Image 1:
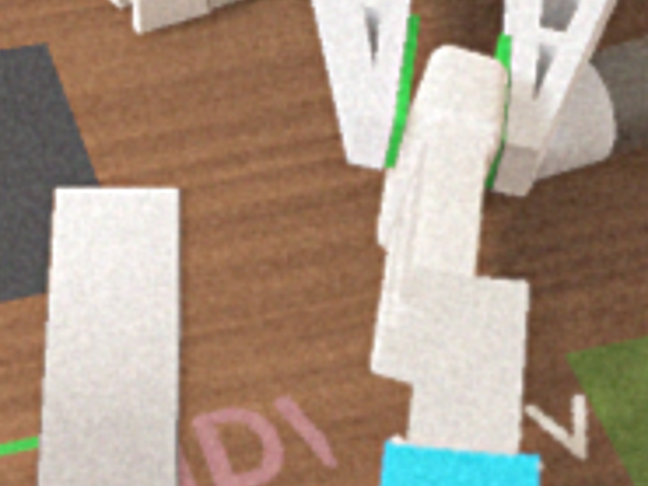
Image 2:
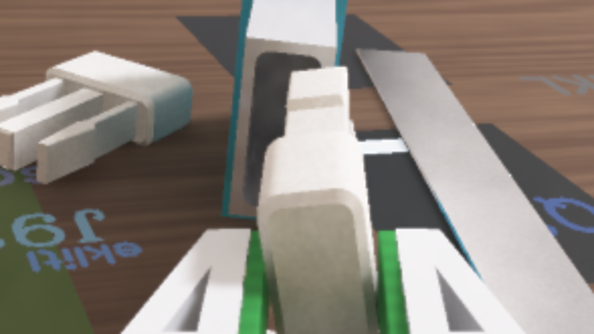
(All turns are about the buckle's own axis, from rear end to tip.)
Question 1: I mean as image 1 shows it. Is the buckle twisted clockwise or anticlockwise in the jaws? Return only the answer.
Clockwise
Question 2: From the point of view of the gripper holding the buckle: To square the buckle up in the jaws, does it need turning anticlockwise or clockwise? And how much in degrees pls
Clockwise, 7°
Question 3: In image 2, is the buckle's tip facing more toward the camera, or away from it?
Away
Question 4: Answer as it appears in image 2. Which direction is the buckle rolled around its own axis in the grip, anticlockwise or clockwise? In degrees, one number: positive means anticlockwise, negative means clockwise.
7
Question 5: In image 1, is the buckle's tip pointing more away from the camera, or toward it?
Toward
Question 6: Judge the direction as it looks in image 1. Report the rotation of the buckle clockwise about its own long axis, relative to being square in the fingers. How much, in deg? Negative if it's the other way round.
7
